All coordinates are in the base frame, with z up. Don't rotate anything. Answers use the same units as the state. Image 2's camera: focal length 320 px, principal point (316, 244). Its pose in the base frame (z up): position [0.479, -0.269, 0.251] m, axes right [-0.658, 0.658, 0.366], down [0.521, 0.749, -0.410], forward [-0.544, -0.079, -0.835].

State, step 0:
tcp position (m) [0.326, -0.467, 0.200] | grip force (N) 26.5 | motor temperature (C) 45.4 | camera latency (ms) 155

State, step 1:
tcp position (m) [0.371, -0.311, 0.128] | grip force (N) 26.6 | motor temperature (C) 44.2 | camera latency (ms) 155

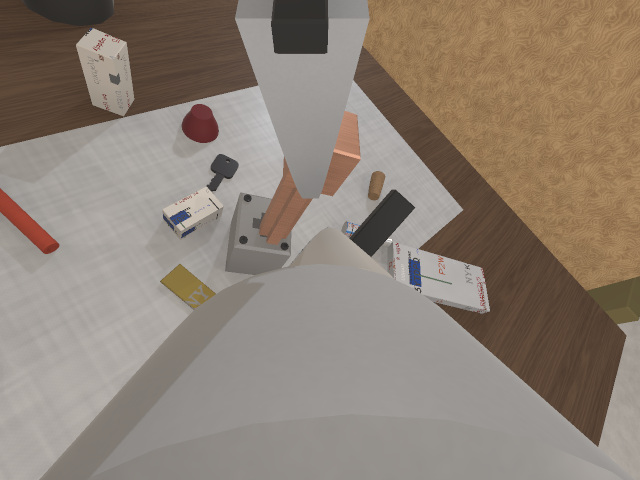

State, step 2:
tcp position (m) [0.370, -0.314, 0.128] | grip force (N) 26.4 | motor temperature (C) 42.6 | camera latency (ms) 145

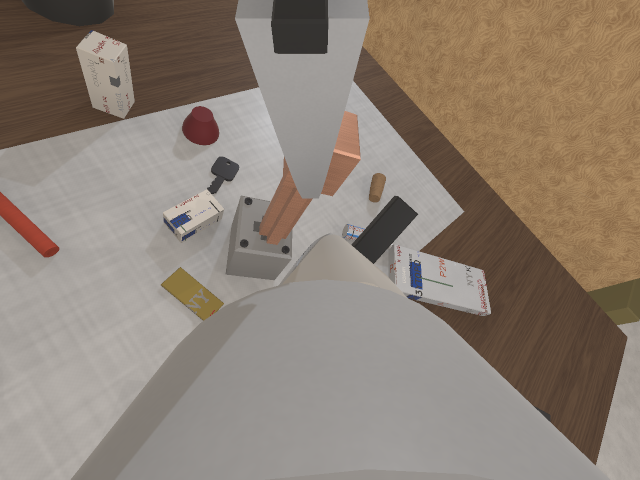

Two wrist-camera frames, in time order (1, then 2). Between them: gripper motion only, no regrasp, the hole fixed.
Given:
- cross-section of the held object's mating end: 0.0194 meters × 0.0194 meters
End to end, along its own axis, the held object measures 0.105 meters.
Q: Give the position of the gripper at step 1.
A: [0.371, -0.311, 0.128]
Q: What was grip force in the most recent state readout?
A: 26.4 N
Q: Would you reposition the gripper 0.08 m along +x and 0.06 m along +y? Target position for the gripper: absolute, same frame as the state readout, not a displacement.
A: [0.450, -0.254, 0.128]
